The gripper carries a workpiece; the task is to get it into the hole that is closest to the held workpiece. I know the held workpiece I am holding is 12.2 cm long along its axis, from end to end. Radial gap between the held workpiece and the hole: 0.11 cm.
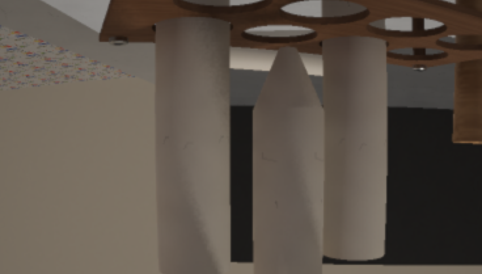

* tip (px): (287, 48)
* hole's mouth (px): (279, 34)
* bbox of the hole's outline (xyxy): [240, 25, 317, 43]
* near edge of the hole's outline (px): (278, 25)
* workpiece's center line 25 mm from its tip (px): (288, 134)
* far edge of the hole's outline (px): (279, 43)
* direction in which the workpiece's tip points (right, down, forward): [0.00, -0.99, -0.15]
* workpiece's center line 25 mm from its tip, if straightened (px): (288, 134)
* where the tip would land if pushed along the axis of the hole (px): (287, 32)

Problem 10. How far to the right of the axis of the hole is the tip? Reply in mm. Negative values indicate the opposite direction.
2

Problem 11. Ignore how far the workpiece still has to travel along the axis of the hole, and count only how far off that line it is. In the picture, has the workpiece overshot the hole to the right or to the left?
It has overshot to the right.

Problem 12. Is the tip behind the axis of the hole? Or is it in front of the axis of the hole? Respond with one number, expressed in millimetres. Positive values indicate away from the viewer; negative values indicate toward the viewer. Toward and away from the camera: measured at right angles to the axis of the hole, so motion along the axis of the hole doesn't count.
-3

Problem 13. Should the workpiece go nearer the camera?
No
